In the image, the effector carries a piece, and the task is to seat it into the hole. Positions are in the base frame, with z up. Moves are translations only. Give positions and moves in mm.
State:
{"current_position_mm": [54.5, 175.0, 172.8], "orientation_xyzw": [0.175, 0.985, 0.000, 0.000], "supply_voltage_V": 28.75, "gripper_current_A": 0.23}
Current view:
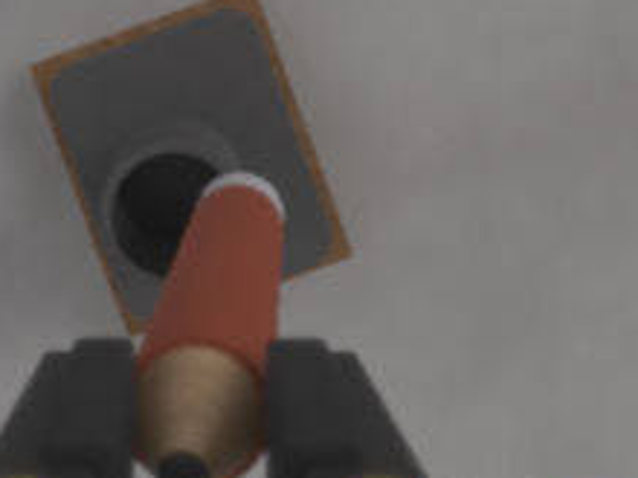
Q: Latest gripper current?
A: 0.23 A
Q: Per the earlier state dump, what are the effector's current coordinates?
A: [54.5, 175.0, 172.8]
